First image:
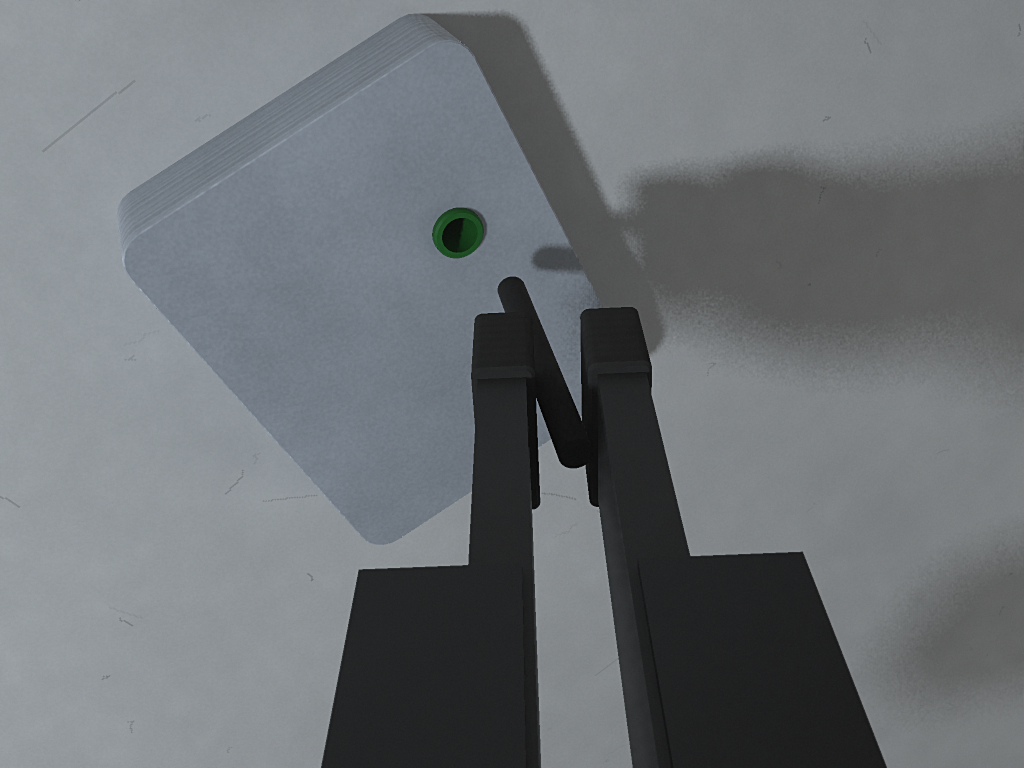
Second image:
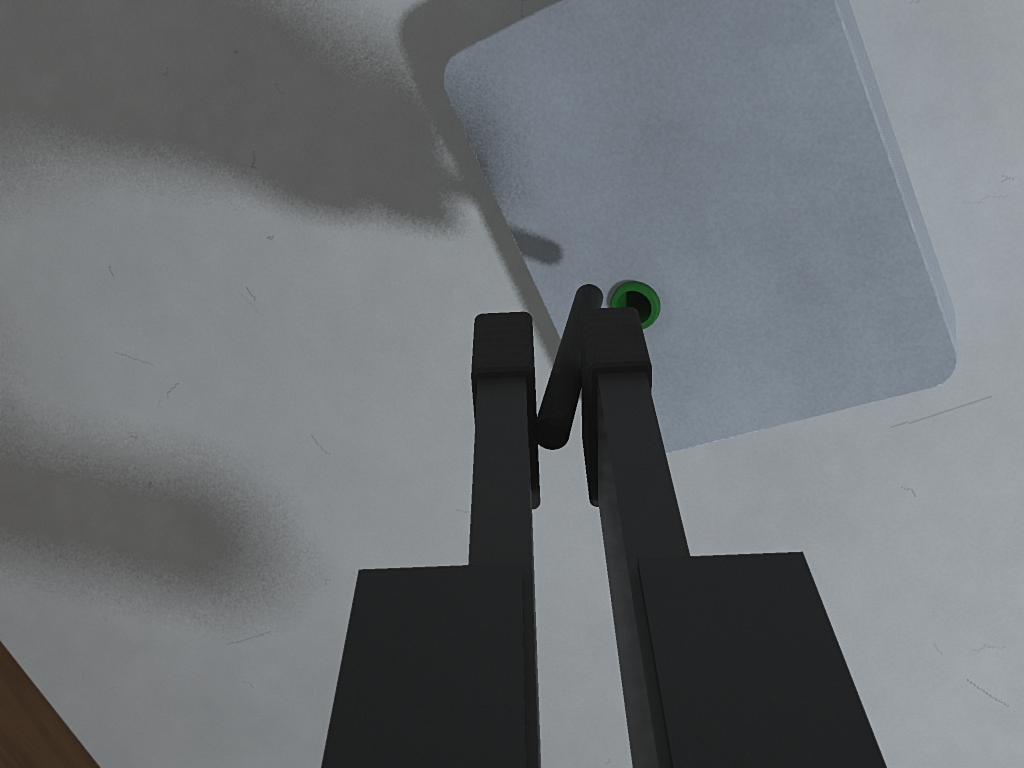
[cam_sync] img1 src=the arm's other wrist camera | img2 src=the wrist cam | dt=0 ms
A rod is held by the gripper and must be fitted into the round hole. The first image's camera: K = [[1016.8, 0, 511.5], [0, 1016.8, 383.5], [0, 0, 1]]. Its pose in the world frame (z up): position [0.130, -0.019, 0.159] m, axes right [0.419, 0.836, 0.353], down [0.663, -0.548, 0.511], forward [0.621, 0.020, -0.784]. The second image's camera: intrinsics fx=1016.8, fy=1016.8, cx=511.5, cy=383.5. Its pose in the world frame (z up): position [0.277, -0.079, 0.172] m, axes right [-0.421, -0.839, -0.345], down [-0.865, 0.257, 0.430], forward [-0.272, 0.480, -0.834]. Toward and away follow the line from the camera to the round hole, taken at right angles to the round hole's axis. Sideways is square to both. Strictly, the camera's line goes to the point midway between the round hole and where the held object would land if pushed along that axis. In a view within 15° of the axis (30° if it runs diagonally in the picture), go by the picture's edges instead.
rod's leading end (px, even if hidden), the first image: (510, 287)
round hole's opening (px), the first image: (459, 235)
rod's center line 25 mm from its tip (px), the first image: (538, 358)
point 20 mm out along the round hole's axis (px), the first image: (496, 281)
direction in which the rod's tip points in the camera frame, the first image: [-0.18, -0.54, 0.82]
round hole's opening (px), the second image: (633, 307)
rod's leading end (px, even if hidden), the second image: (589, 295)
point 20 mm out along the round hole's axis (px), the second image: (606, 349)
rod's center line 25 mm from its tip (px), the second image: (573, 353)
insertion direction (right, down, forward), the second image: [0.35, -0.43, 0.83]
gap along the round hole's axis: 11.7 mm
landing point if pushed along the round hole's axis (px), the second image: (606, 274)
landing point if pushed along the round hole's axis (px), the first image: (489, 260)
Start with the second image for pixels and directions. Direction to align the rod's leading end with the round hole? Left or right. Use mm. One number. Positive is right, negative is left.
5.7
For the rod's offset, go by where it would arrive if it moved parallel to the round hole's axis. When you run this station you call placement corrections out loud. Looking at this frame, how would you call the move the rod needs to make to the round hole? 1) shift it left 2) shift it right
2
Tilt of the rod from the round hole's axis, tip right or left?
left
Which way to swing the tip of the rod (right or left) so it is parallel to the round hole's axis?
right
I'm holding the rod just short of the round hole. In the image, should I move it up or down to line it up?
down
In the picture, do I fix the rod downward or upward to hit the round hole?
Fix it downward in the picture.
